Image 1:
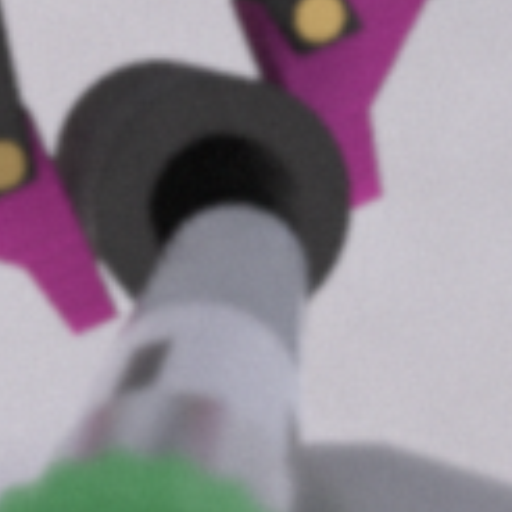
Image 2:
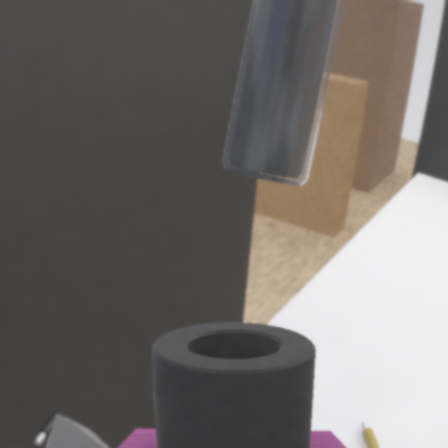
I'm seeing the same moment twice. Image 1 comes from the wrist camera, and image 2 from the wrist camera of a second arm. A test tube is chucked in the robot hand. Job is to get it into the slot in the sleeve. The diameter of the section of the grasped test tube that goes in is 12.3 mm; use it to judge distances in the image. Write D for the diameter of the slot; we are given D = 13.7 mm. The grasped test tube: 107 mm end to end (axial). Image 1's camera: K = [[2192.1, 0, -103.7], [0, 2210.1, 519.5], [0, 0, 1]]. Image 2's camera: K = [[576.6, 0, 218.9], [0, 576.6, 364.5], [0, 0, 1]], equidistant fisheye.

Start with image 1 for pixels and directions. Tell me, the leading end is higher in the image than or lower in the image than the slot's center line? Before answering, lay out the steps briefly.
Leading end at (233, 281), slot at (224, 208)
Gap along the axis ≈ 23.9 mm
Pushed straight in, it lands at (192, 247)
Its miss has a component of 39.3 px down in the image
Scale that way ≈ 10.94 px/mm
Offset = 39.3 / 10.94 = 3.6 mm
So: lower

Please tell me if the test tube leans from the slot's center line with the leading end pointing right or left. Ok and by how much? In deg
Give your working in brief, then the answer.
Leading end at (233, 281)
50 mm back along its center line: (200, 397)
If it were straight, that would be at (365, 388)
The difference has a component of 161.5 px left
At about 16.6 px/mm, that's 161.5 / 16.6 = 9.7 mm
Its tail end leans asin(9.7 / 50) = 11° that way, so its leading end points right
So: right, 11°

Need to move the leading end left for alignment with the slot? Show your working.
Leading end at (233, 281), slot at (224, 208)
Gap along the axis ≈ 23.9 mm
Pushed straight in, it lands at (192, 247)
Its miss has a component of 30.3 px left
Scale that way ≈ 10.79 px/mm
Offset = 30.3 / 10.79 = 2.8 mm
So: no
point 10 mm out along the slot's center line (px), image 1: (241, 219)
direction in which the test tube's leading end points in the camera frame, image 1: [0.19, -0.24, 0.95]
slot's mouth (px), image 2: (234, 343)
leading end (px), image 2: (263, 176)
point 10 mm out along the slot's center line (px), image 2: (234, 275)
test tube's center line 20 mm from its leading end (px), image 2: (290, 40)
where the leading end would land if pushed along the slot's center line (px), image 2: (261, 339)
